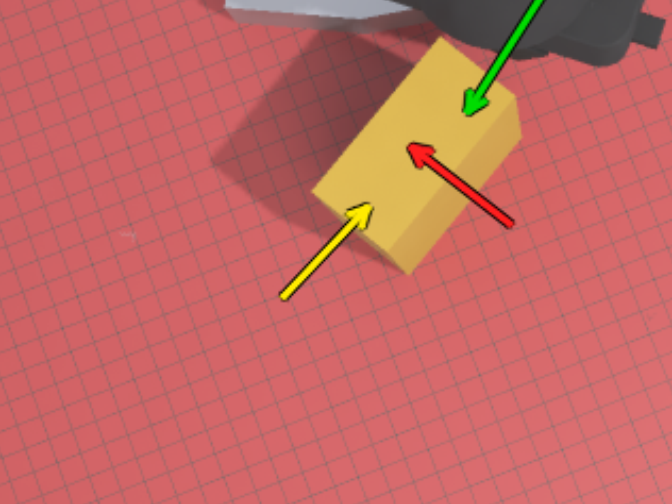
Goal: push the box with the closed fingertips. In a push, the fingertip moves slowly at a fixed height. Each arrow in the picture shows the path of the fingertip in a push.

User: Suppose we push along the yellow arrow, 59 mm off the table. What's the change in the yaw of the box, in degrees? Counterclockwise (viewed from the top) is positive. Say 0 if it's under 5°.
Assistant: 0
